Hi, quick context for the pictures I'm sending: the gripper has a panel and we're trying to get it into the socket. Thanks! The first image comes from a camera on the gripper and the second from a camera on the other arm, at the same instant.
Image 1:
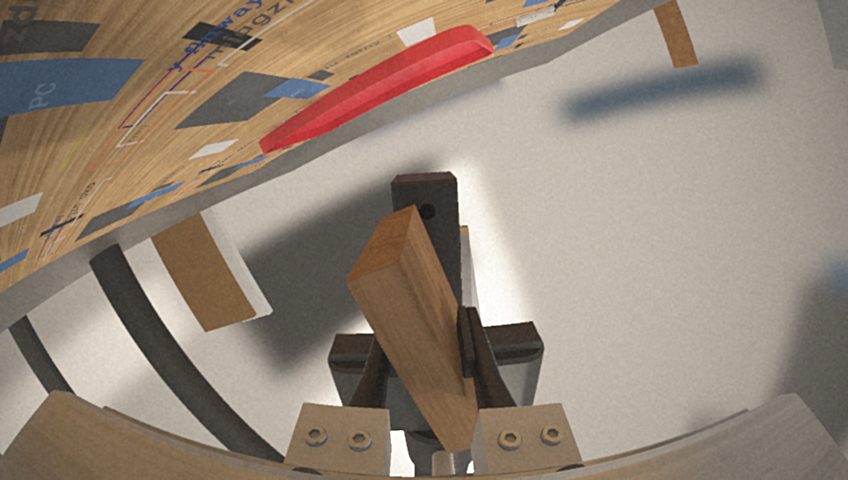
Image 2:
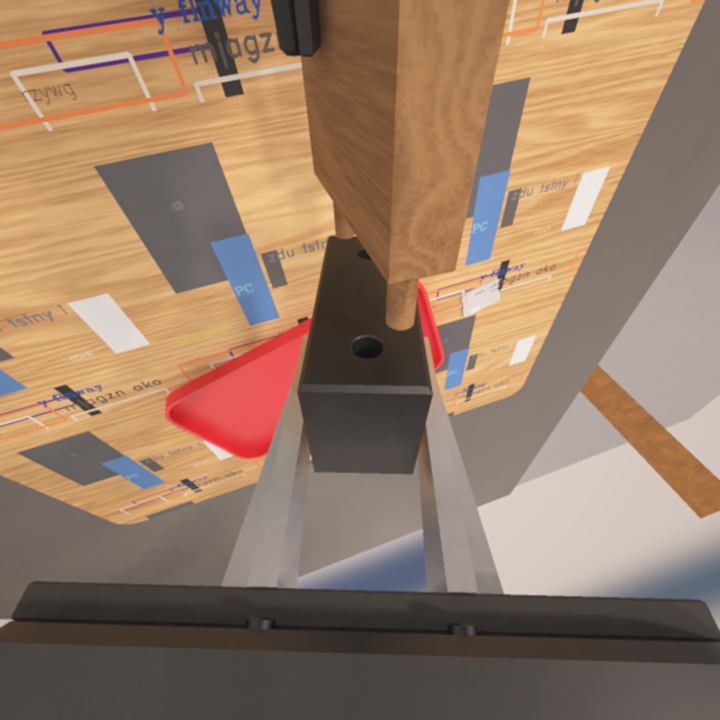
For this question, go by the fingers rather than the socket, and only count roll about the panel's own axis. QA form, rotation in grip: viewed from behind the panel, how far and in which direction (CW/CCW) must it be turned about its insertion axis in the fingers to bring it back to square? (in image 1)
24° CW
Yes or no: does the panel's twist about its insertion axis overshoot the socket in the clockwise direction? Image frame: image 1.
No
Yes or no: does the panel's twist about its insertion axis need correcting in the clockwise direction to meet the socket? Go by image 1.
Yes
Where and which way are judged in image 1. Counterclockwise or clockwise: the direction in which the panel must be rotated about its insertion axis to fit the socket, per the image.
clockwise
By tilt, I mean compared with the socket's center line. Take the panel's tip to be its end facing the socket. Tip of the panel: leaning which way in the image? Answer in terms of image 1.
Right
